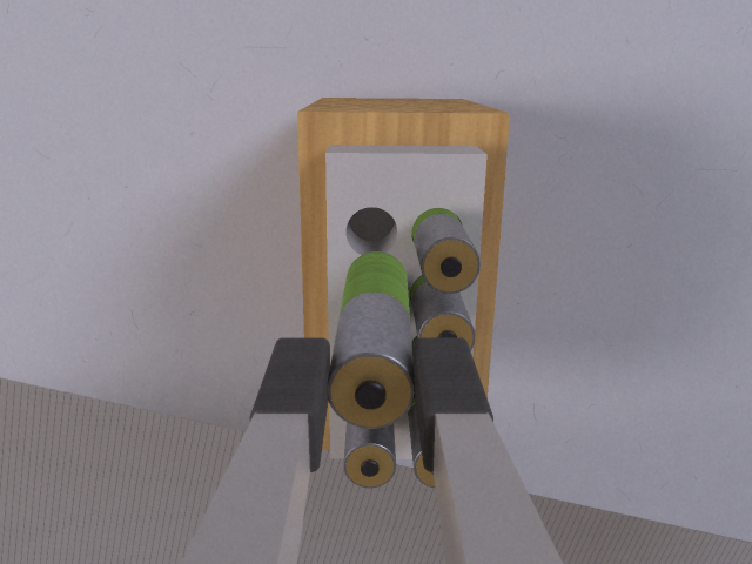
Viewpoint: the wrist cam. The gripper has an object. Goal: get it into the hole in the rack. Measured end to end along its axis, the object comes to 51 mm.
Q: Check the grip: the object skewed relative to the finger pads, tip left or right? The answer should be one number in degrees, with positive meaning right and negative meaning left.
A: 2
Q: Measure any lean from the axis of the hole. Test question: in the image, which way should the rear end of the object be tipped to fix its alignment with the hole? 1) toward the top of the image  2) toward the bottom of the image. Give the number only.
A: 1
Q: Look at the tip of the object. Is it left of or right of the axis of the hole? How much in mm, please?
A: Right, 1.2 mm
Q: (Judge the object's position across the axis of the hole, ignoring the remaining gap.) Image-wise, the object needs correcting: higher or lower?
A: Higher
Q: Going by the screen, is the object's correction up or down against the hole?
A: The correction is up on the screen.
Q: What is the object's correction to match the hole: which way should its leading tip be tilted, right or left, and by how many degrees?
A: Left, 2 degrees
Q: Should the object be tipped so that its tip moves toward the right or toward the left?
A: Its tip should move toward the left.
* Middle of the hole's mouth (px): (371, 232)
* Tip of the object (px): (376, 279)
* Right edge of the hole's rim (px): (397, 232)
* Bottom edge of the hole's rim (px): (371, 257)
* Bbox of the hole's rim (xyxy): [346, 207, 397, 257]
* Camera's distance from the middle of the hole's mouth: 17.8 cm
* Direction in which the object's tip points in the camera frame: [0.03, -0.37, 0.93]
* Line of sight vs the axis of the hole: 14 degrees
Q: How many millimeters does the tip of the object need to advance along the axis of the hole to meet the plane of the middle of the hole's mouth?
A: Can't tell exactly when looking along the axis: about 26 to 44 mm. A side view would help.
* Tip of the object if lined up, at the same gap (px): (371, 269)
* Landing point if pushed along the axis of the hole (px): (375, 241)
